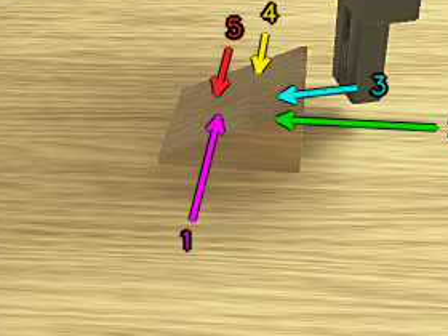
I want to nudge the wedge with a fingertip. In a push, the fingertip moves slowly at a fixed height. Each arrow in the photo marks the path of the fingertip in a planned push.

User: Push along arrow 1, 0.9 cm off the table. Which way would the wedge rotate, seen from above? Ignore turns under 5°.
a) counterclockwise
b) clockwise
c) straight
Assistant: b
